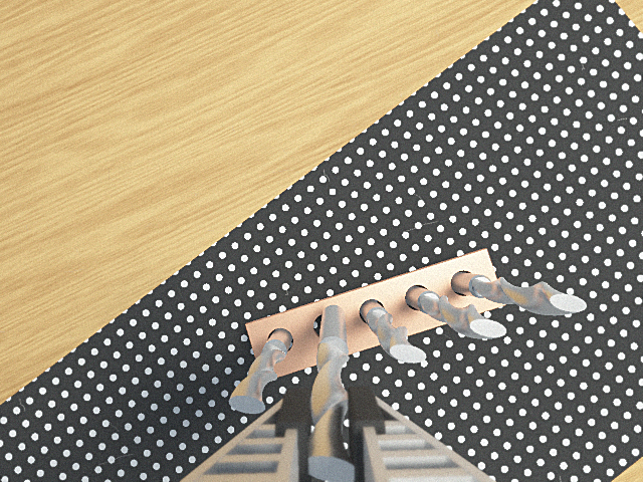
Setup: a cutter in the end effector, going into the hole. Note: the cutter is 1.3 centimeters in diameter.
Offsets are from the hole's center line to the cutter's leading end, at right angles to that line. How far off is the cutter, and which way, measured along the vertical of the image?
9.1 mm toward the top
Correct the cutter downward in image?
Yes
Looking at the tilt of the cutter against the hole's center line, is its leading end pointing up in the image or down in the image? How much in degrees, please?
up, 6°
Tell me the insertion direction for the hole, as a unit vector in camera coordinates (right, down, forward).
[0.01, 0.04, 1.00]
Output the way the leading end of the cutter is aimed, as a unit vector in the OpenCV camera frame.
[0.04, -0.07, 1.00]
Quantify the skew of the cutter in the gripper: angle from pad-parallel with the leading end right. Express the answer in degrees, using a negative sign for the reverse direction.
+2
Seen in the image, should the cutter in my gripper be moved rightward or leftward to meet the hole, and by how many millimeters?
Leftward, 4.0 mm
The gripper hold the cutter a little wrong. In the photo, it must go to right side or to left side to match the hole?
Left side
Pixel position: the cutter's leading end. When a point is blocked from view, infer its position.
[333, 315]
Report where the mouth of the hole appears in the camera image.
[326, 326]
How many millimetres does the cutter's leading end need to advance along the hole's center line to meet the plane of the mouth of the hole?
Can't tell exactly when looking along the axis: about 0 to 23 mm. A look from the side would help.
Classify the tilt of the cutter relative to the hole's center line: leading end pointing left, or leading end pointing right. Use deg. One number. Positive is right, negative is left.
+2
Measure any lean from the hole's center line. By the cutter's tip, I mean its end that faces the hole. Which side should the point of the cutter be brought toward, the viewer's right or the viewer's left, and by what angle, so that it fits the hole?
The viewer's left, 2°
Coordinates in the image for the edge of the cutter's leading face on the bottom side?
[333, 324]
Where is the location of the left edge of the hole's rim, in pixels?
[313, 326]
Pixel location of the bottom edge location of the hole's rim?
[326, 339]
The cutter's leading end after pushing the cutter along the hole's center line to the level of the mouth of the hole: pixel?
[332, 311]
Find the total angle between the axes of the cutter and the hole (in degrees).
7°
